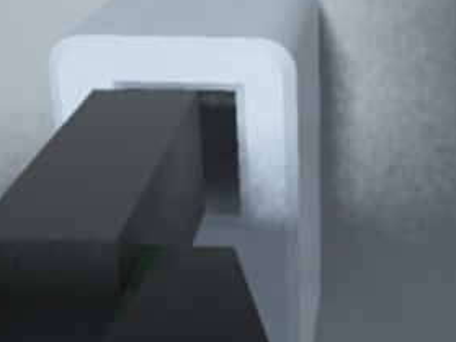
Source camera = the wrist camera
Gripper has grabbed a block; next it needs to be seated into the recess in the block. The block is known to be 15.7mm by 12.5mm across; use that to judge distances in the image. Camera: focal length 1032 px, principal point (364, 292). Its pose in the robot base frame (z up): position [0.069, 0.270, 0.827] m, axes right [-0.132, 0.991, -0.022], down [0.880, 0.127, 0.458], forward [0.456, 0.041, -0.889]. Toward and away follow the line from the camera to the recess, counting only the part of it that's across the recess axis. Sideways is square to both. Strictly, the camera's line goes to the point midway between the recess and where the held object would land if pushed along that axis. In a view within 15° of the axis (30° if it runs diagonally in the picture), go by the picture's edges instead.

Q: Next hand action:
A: Move the block 4 mm right and 2 mm away from the camera. Then slide it straight in.
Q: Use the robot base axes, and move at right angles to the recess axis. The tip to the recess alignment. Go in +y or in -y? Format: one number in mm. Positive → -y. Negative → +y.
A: -3
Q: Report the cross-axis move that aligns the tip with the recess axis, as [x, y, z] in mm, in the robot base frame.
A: [3.3, 2.8, 0.0]
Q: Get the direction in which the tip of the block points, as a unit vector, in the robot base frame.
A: [0.00, -0.01, -1.00]
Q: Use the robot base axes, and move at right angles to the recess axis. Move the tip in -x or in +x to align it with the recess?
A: +x
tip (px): (150, 151)
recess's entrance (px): (183, 157)
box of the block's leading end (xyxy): [93, 88, 205, 211]
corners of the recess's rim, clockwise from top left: (123, 91), (234, 93), (240, 219), (135, 217)
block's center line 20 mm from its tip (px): (114, 215)
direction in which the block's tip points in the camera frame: [0.01, -0.46, 0.89]
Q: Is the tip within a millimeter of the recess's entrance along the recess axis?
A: no
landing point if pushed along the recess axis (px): (163, 131)
